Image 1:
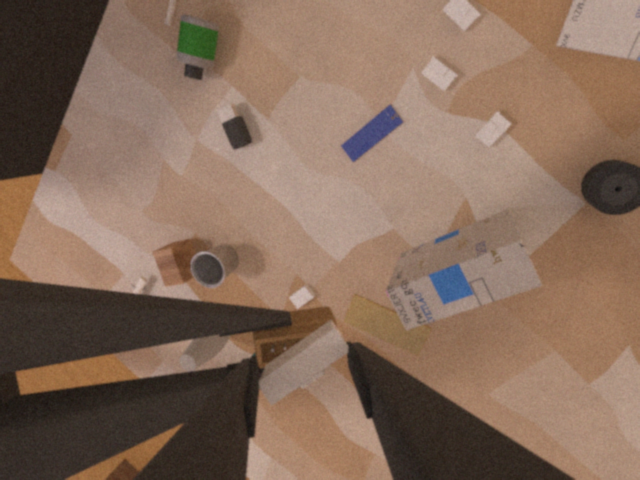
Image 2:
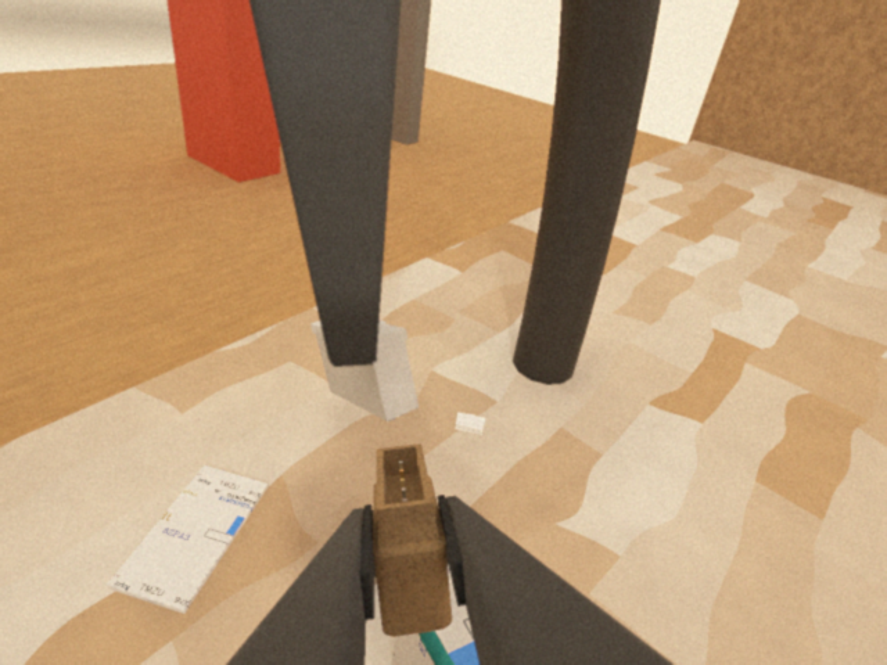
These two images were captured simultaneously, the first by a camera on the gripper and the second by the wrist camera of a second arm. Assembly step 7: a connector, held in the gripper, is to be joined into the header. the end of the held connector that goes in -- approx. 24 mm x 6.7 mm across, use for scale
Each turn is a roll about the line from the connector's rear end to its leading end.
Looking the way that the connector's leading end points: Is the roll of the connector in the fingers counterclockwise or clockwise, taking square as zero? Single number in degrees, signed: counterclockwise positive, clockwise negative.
28
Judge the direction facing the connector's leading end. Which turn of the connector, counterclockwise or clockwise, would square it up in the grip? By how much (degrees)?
28° counterclockwise
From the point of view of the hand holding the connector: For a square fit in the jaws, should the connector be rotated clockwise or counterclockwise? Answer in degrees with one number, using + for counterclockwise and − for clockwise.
-28
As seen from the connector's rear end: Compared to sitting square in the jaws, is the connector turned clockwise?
No
